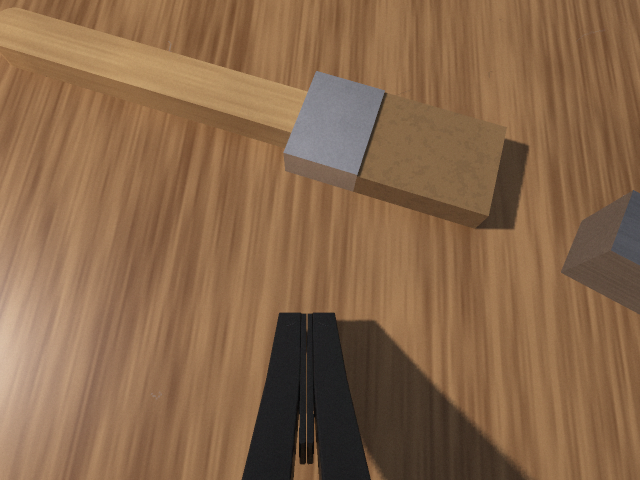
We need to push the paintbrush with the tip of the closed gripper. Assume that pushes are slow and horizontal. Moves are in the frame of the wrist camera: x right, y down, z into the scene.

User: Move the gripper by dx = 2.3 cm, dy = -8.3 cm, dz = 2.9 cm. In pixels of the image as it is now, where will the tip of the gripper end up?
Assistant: (370, 87)

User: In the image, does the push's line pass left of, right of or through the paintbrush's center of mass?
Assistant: Right of it

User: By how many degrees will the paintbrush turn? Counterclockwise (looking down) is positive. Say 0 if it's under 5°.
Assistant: 23
